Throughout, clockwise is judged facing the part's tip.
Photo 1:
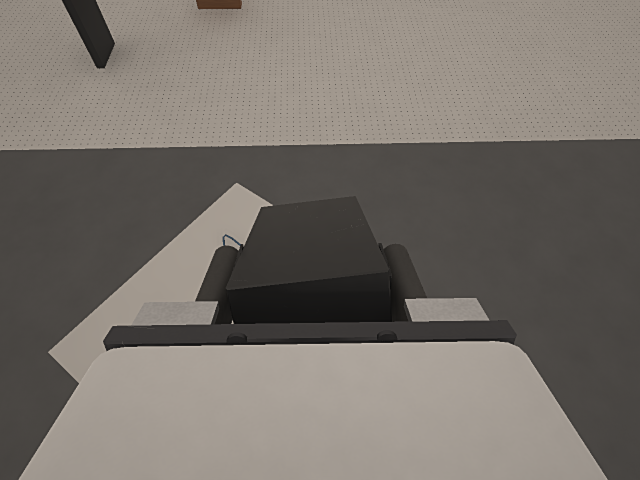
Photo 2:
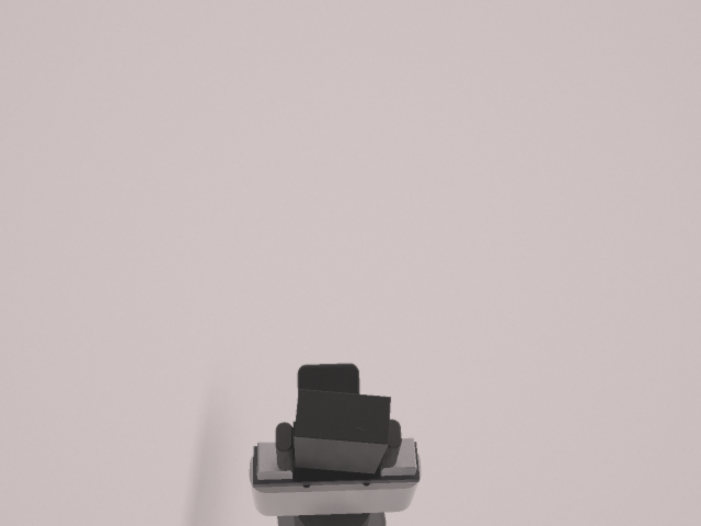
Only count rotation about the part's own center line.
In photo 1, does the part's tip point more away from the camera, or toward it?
away
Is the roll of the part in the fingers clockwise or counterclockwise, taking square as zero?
clockwise
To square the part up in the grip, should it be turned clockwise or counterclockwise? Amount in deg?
counterclockwise, 6°
